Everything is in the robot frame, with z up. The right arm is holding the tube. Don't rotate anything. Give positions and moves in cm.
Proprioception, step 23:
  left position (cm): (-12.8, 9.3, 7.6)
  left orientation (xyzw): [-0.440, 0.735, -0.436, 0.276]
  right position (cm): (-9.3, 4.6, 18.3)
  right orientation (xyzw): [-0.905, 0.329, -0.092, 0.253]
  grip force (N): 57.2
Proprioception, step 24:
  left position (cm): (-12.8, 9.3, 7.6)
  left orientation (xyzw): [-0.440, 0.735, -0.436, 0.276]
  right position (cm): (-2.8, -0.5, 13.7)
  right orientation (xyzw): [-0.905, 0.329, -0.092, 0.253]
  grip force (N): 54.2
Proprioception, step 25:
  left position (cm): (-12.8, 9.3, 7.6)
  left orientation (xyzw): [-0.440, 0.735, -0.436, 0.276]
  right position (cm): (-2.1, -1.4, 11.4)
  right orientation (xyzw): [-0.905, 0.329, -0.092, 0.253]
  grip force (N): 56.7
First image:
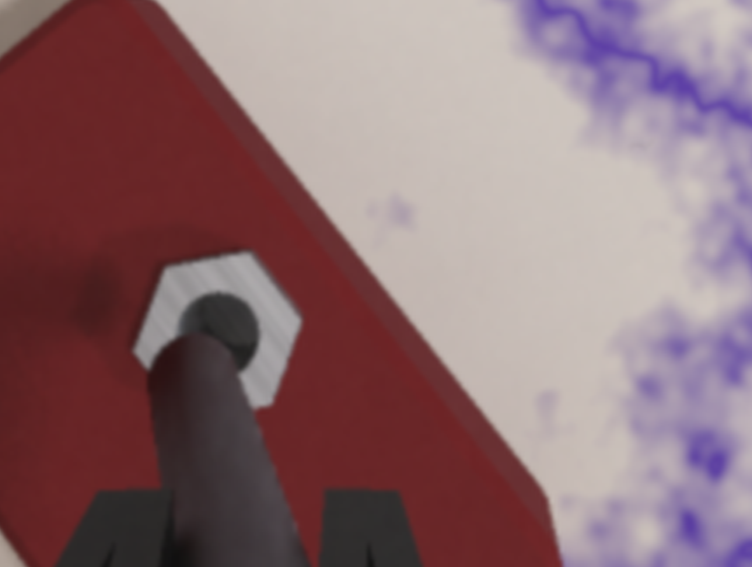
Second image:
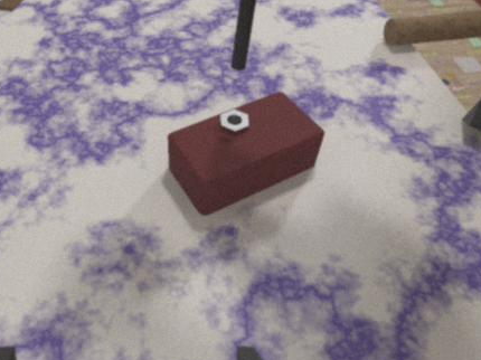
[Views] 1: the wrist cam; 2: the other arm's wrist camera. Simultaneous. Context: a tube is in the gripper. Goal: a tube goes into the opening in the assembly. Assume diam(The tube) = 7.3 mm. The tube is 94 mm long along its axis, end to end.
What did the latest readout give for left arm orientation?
[-0.440, 0.735, -0.436, 0.276]
